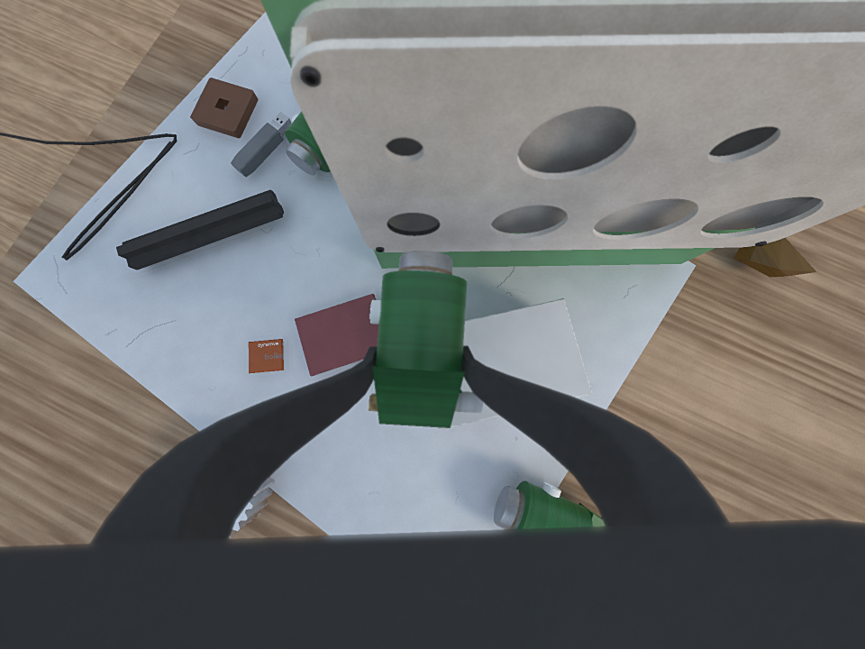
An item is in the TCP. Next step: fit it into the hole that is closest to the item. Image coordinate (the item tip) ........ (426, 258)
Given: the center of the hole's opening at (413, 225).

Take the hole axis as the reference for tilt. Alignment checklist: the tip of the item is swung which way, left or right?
right
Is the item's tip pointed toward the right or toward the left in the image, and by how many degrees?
Toward the right, 5°
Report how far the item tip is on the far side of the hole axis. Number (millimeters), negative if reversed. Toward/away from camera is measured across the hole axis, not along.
0
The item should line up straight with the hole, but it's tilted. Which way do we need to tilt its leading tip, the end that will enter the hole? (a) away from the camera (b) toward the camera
a
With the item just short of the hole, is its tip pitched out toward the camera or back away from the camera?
Out toward the camera
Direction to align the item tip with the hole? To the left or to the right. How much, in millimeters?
5 mm left
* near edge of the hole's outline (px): (412, 212)
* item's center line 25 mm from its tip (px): (422, 320)
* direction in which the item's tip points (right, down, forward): [0.07, -0.99, 0.08]
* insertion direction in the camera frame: [-0.02, -0.99, 0.16]
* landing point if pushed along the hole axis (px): (426, 224)
